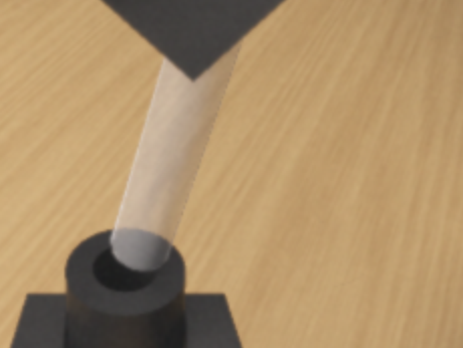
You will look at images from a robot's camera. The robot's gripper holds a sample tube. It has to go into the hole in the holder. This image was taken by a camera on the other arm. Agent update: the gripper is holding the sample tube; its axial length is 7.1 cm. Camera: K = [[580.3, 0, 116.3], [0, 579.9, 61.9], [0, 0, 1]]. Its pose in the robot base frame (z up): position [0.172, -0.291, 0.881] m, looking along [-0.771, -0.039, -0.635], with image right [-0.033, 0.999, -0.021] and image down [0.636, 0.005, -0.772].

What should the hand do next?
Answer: Swing the sample tube's rear end 13.8° to the left, pivoting on its tip. Move the sample tube 2 mm to the left and 2 mm nearer to the camera. Then guide it straight in.
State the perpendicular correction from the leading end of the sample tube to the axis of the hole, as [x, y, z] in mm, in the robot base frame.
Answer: [1.7, -2.1, 0.5]
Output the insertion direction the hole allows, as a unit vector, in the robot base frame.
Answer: [0.28, 0.00, -0.96]
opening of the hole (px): (125, 267)
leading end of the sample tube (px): (138, 251)
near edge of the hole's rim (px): (125, 292)
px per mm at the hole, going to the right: 6.2
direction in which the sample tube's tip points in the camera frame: [-0.23, 0.89, 0.40]
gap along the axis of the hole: 2 mm
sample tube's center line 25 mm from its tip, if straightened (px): (139, 115)
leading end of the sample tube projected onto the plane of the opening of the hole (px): (138, 260)
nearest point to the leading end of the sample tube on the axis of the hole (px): (125, 258)
